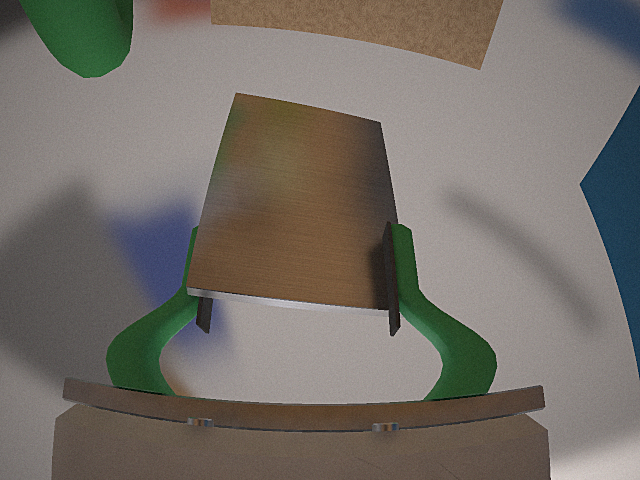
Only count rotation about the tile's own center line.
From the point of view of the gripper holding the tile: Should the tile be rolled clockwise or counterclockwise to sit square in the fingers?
counterclockwise
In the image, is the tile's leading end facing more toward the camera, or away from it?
away
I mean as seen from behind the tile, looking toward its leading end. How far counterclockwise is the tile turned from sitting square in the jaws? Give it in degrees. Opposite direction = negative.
-14.8
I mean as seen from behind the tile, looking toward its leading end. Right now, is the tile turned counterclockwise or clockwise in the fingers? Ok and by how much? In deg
clockwise, 14.8 degrees
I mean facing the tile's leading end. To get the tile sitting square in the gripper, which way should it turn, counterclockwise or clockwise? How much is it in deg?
clockwise, 14.8 degrees
